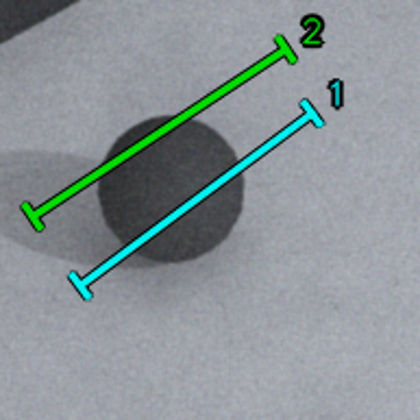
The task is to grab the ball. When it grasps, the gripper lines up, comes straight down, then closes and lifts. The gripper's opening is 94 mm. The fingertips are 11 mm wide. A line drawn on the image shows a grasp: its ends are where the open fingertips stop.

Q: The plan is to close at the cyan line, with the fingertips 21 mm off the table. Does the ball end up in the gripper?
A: Yes
